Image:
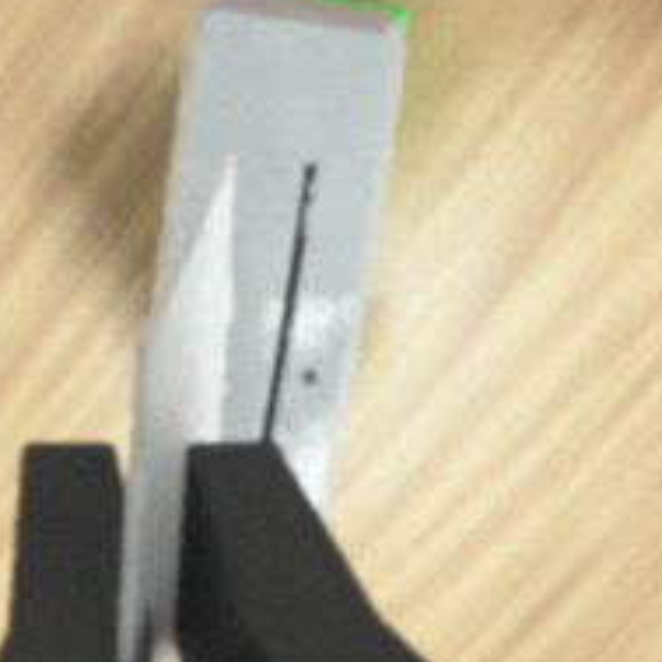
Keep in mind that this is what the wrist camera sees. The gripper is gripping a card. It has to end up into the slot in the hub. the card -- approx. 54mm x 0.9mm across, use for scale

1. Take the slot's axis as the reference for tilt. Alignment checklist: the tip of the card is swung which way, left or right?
left
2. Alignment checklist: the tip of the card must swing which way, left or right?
right
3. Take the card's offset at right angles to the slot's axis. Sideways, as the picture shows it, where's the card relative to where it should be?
Too far left
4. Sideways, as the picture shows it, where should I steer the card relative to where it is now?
Further right
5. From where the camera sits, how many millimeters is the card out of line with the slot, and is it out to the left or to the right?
7.0 mm, to the left
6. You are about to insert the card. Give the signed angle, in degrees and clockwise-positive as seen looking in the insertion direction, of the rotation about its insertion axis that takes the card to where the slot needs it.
+6°
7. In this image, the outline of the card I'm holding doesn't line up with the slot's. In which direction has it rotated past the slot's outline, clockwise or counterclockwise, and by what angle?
Counterclockwise, 6°.
